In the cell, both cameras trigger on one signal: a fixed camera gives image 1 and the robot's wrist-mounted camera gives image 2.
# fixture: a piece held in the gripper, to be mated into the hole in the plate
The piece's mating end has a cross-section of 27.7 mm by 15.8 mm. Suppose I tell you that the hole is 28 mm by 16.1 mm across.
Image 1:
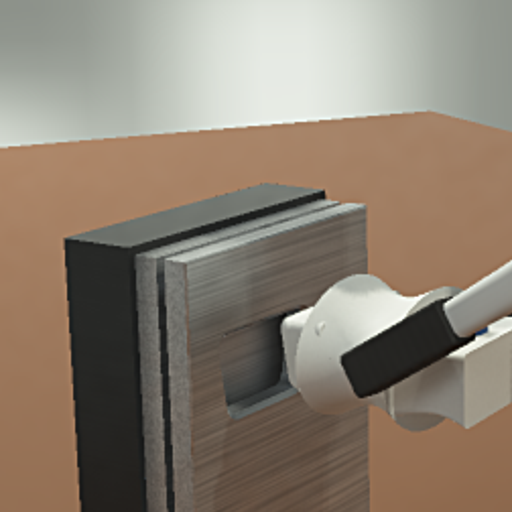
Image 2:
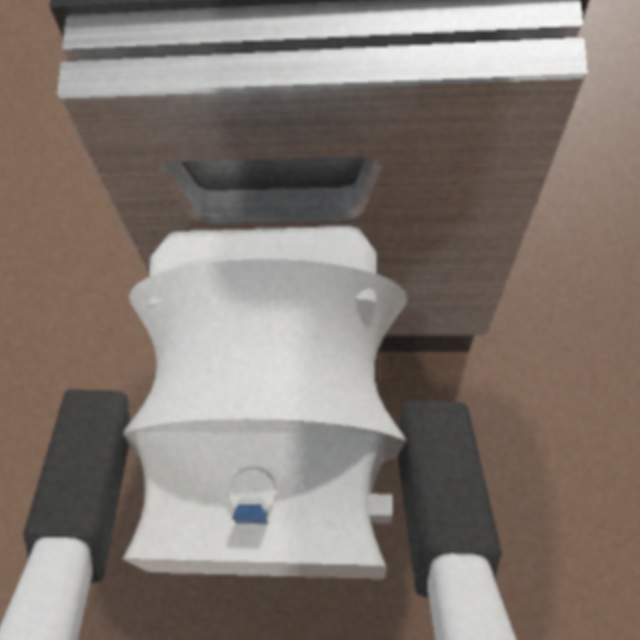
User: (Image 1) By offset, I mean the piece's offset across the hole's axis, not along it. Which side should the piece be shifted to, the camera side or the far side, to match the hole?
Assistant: The far side, 2 mm.
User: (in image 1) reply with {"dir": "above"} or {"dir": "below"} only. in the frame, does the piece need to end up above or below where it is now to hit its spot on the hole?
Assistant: {"dir": "below"}
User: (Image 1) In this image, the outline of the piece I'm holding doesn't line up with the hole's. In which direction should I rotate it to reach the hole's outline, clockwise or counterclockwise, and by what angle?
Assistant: Clockwise, 2°.
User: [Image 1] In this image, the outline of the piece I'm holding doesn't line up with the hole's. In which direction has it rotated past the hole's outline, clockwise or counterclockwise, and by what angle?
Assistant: Counterclockwise, 2°.
